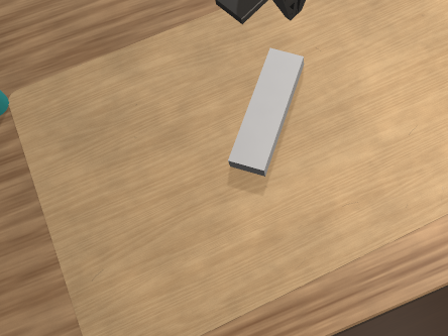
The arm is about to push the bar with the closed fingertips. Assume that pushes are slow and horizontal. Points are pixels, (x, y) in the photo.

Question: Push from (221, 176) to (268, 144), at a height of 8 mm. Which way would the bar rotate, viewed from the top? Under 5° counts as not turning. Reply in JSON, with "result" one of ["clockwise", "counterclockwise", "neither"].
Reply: {"result": "counterclockwise"}
